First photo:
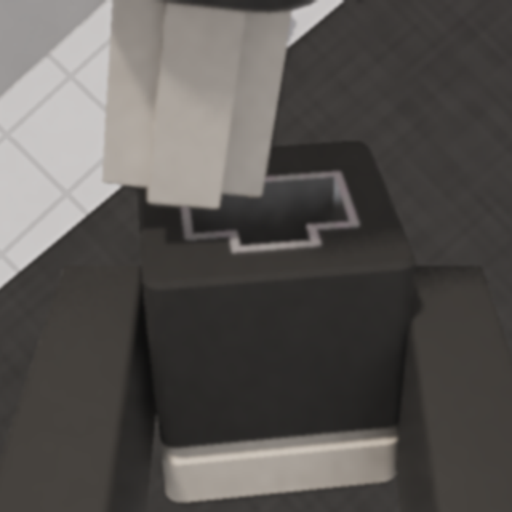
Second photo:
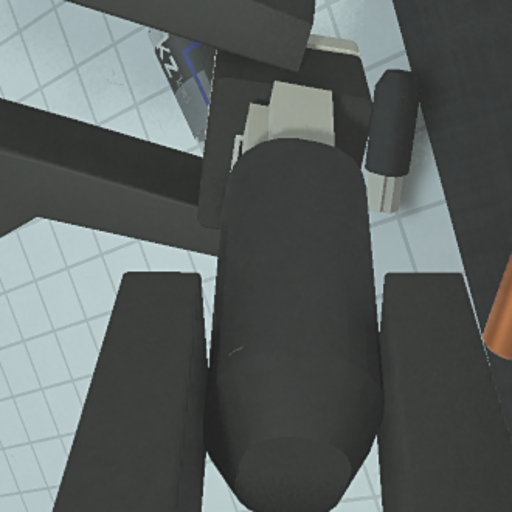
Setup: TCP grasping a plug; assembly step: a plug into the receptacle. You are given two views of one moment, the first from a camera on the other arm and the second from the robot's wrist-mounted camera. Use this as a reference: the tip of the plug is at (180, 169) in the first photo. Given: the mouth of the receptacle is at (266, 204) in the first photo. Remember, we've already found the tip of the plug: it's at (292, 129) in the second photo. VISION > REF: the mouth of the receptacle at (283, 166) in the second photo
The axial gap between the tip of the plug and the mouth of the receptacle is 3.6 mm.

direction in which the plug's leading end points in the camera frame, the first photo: [-0.15, 0.76, 0.63]
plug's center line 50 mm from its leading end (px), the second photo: (292, 454)
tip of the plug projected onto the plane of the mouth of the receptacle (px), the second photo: (291, 117)

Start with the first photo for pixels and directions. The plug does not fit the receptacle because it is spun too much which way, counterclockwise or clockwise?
clockwise
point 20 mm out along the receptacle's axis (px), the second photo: (287, 244)

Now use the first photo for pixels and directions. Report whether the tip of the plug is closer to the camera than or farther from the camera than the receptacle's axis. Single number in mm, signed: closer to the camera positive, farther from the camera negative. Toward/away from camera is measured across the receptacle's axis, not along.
0.4

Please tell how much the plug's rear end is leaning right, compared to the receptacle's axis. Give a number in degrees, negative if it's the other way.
9
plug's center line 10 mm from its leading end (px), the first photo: (195, 41)
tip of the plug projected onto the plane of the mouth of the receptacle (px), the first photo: (183, 210)

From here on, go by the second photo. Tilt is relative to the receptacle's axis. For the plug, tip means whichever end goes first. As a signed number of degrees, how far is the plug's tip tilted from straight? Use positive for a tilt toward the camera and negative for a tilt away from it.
+9°

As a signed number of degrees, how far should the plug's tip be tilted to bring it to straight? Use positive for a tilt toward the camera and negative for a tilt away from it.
-9°

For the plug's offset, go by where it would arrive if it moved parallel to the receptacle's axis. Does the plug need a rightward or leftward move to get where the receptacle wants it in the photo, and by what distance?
Leftward, 1.5 mm
